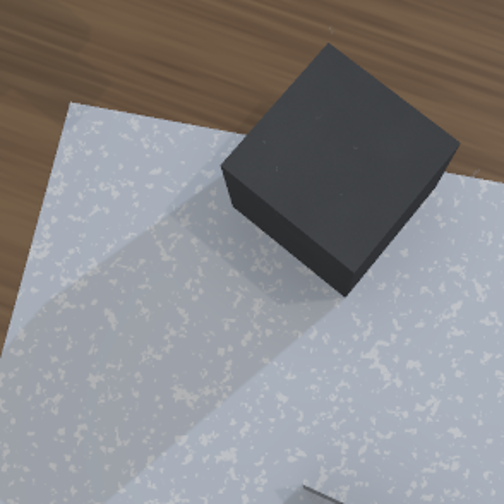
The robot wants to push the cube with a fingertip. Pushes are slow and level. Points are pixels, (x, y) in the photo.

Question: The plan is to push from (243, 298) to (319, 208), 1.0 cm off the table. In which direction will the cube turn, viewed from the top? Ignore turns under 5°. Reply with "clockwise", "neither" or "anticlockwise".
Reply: neither
